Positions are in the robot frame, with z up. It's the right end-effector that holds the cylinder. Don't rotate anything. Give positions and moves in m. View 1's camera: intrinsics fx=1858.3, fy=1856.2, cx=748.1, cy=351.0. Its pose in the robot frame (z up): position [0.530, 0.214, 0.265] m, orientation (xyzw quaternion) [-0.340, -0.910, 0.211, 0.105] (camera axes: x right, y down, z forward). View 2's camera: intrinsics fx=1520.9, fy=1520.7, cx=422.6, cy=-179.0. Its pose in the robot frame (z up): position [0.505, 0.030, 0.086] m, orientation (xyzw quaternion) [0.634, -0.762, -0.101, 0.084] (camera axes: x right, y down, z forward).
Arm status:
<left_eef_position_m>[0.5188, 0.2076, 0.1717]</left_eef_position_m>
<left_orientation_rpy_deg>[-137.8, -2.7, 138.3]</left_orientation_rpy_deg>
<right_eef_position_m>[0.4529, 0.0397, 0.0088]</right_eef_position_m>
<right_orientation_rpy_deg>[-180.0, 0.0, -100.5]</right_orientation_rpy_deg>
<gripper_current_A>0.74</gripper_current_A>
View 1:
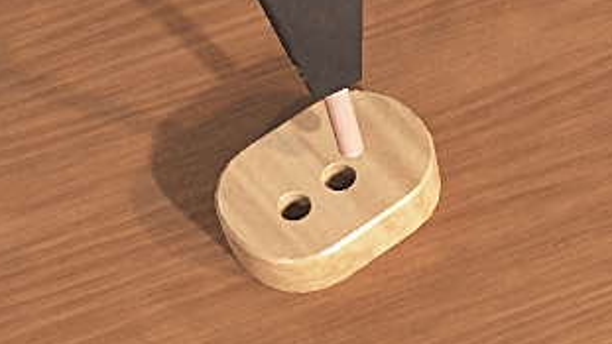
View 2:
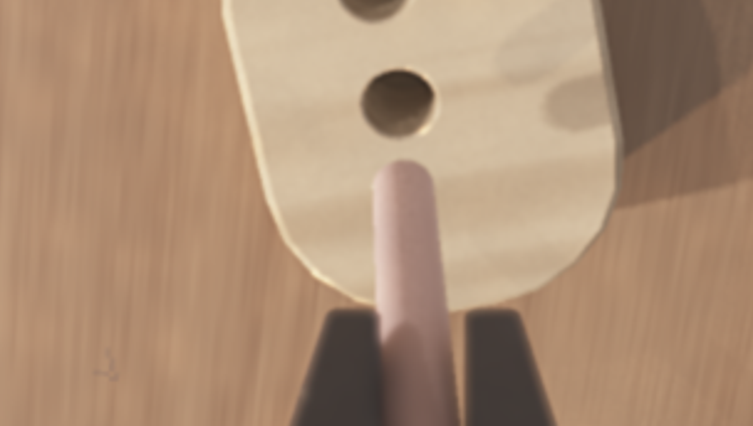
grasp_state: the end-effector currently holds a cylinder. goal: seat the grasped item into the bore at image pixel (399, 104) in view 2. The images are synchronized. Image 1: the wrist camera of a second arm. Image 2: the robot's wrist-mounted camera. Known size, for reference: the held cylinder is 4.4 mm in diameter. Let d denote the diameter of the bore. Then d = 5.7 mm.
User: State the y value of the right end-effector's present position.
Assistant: 0.0397 m
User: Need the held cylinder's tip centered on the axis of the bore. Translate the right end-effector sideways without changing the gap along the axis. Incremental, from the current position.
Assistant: [0.0035, -0.0003, 0.0000]
